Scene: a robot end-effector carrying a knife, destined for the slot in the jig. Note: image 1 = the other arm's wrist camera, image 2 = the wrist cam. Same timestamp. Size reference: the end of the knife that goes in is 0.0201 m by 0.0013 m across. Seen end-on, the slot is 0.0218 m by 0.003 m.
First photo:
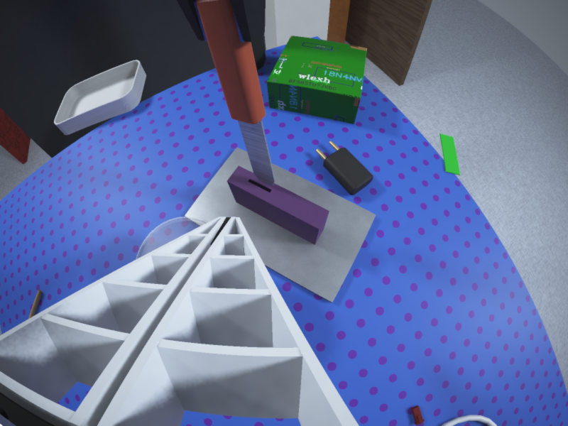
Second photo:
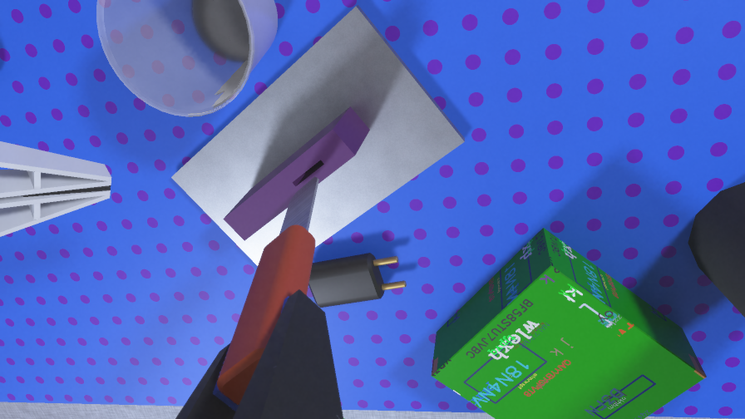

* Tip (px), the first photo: (265, 182)
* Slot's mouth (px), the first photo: (259, 185)
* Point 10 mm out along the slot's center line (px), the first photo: (258, 179)
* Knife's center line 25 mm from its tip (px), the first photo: (260, 161)
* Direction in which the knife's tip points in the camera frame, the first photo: [0.12, 0.54, 0.83]
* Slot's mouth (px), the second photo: (308, 173)
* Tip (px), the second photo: (305, 184)
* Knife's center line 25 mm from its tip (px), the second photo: (300, 204)
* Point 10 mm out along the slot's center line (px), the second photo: (302, 180)
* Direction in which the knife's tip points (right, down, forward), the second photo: [0.00, -0.42, 0.91]
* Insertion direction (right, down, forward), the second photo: [0.19, -0.43, 0.88]
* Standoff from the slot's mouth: 2.7 mm
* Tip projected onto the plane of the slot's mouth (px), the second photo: (307, 182)
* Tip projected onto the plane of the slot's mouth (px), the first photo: (266, 184)
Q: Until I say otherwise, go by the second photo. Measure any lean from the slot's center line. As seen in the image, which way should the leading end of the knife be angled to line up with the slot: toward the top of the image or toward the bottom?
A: top
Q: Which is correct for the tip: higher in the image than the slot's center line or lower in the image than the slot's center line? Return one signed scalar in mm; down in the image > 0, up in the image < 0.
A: +5.5
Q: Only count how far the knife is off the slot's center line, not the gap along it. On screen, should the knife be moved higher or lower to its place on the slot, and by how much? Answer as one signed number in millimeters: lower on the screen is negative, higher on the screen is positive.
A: +5.5 mm
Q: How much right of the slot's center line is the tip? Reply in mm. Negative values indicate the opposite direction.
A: -0.7
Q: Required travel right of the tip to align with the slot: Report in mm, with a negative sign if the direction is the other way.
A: +0.7
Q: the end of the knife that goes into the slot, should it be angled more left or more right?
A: right
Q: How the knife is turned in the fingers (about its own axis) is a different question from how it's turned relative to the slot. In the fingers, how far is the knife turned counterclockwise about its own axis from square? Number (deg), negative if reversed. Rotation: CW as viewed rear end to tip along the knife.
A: 0
